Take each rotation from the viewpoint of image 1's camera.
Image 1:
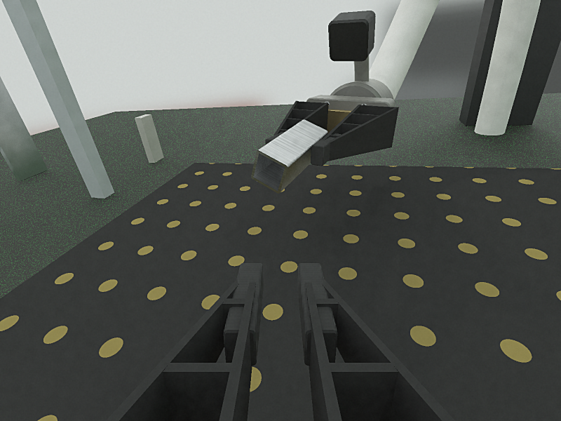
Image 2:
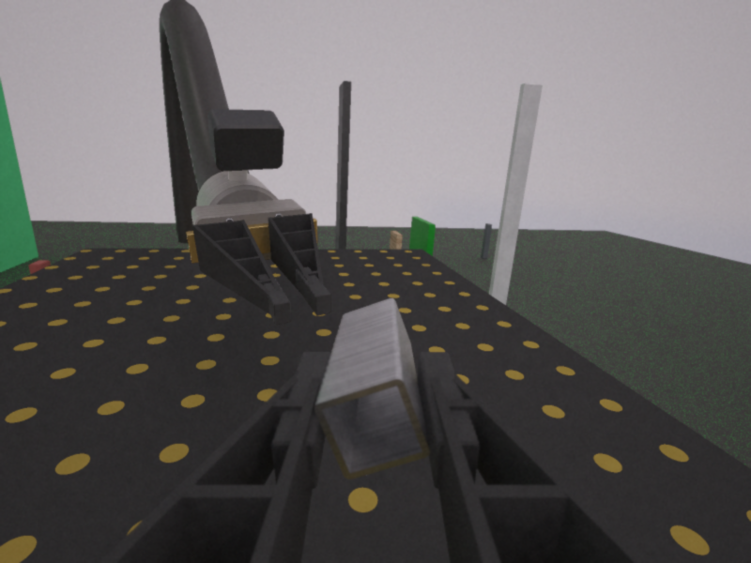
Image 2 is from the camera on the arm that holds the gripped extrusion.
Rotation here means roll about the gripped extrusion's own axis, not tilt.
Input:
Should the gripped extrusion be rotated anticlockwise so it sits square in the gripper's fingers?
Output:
Yes
